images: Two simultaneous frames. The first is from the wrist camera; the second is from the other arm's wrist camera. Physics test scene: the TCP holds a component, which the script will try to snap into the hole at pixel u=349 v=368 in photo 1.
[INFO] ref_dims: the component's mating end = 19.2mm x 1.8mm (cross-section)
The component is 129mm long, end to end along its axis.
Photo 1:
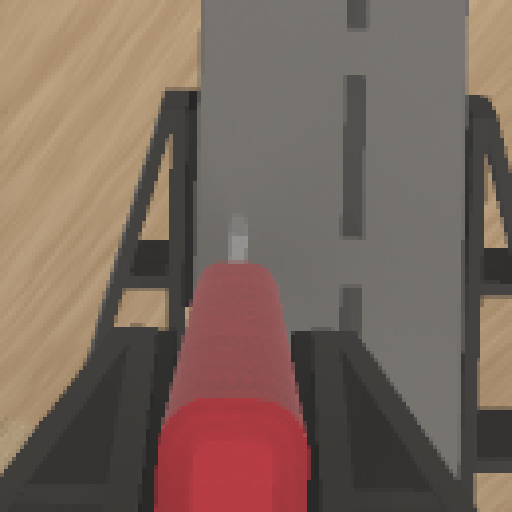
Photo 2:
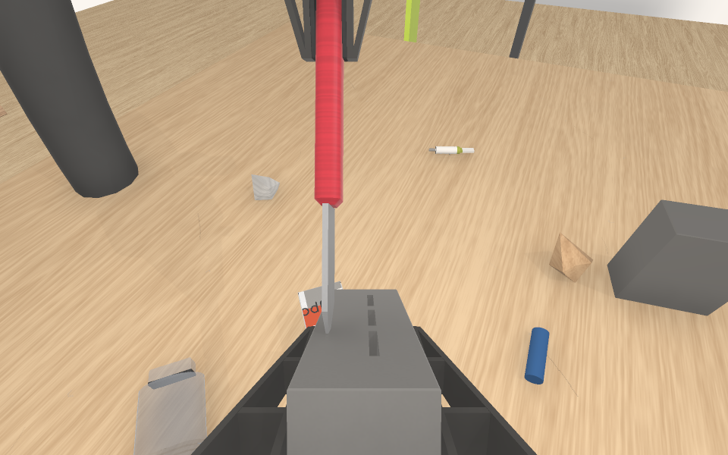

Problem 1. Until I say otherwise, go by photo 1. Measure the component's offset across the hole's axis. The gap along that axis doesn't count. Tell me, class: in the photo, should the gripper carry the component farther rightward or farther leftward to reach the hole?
It should carry it farther rightward.
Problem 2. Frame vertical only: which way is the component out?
Toward the top
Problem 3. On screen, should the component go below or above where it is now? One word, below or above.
below
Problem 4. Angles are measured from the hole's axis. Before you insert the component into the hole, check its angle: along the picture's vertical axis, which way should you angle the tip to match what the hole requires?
Up
